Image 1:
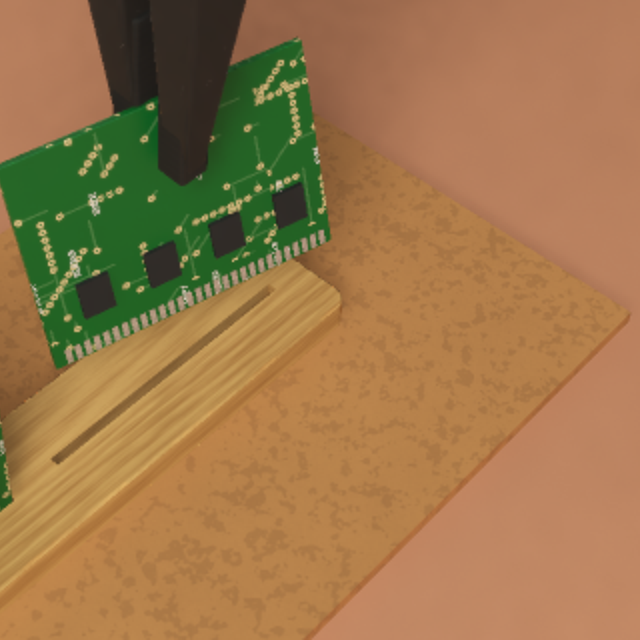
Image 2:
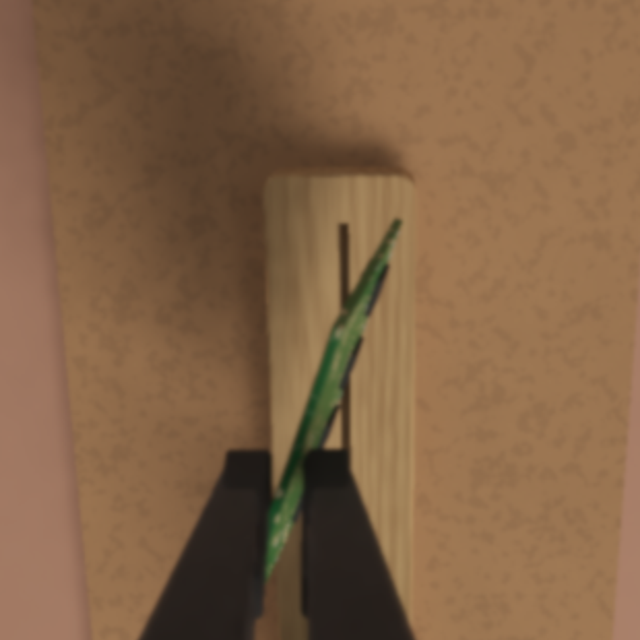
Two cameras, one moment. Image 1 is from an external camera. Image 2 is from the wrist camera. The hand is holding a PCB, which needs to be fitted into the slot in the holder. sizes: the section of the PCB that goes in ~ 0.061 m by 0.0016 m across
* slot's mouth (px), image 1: [168, 369]
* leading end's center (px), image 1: [196, 301]
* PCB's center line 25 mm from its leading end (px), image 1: [175, 207]
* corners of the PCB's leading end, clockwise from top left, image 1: [59, 363], [323, 238], [327, 242], [62, 368]
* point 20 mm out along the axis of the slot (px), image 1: [166, 304]
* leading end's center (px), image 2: [346, 368]
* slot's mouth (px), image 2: [345, 373]
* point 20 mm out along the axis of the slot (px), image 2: [340, 414]
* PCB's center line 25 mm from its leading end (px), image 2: [315, 430]
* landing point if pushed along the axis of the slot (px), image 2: [349, 339]
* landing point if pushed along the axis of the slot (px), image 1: [197, 352]
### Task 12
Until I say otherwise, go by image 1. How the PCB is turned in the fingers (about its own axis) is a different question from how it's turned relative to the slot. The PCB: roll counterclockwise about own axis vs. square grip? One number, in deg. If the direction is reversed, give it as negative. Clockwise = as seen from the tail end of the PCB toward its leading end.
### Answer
-18
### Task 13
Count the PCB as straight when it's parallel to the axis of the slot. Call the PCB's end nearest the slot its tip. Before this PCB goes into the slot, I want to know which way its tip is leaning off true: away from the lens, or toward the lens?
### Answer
Toward the lens
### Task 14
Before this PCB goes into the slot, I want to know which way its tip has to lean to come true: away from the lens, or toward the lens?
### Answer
Away from the lens
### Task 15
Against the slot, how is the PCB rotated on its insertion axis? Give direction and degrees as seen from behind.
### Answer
Clockwise 19°
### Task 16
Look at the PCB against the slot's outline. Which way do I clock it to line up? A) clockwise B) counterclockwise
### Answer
B
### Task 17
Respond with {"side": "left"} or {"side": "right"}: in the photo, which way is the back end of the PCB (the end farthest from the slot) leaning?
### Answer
{"side": "left"}
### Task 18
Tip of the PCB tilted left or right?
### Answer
Right
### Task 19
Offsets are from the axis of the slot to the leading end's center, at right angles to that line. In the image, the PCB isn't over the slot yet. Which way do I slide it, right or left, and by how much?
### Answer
Left, 6.0 mm
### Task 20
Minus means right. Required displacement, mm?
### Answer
6.0 mm
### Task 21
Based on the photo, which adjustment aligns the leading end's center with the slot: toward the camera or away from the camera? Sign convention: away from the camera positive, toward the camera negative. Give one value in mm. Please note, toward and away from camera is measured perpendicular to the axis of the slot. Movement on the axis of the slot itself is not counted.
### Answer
-4.3
